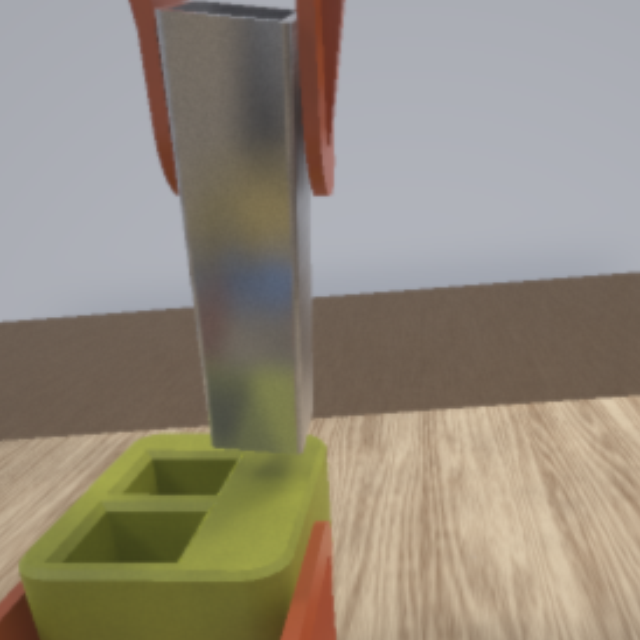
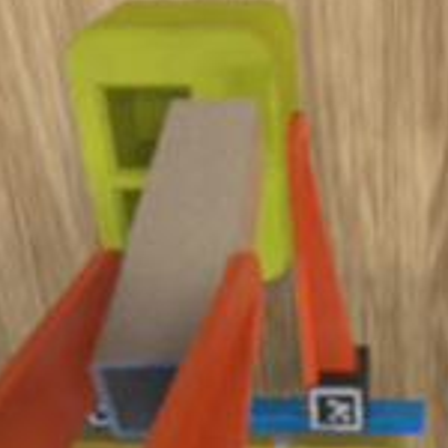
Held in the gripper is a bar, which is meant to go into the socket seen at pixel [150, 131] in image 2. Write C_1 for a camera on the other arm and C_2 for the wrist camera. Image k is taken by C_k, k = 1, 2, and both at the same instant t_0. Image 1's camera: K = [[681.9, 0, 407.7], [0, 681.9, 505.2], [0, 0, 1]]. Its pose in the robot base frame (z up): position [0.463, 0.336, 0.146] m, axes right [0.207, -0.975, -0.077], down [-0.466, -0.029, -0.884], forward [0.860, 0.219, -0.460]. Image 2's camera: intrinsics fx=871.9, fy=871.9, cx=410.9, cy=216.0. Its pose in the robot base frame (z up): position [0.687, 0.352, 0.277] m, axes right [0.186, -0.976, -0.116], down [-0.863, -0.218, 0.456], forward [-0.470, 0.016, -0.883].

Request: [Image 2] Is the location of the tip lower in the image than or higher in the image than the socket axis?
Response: higher

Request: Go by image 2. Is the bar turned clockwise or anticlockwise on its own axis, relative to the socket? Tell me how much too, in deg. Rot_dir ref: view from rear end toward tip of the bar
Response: 0°

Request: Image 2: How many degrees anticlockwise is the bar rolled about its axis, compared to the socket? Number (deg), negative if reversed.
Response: 0

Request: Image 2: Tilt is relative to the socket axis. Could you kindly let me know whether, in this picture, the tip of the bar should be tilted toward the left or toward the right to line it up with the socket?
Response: The tip should be tilted toward the right.

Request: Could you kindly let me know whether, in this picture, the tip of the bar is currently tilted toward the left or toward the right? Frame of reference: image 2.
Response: The tip is tilted toward the left.

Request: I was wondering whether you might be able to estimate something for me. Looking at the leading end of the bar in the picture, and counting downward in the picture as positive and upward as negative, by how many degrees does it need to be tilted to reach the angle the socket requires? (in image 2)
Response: +13°

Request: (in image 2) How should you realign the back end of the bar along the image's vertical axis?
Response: Tilt it up

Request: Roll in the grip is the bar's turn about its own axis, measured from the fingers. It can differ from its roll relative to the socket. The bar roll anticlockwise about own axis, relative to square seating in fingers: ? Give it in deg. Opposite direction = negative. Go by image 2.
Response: -1
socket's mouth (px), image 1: [180, 470]
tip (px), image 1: [264, 426]
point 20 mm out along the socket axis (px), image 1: [166, 387]
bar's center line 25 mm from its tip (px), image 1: [257, 324]
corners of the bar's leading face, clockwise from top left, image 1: [230, 399], [313, 406], [302, 454], [210, 447]
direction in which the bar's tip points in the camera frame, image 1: [-0.08, 0.76, 0.64]
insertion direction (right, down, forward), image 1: [0.00, 0.89, 0.46]
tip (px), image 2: [219, 135]
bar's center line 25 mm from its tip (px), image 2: [204, 201]
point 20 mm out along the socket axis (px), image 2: [123, 163]
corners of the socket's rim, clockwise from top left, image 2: [100, 89], [188, 90], [198, 171], [115, 170]
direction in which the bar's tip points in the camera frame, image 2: [-0.04, -0.64, 0.77]
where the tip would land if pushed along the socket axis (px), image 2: [229, 120]
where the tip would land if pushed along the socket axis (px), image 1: [268, 465]
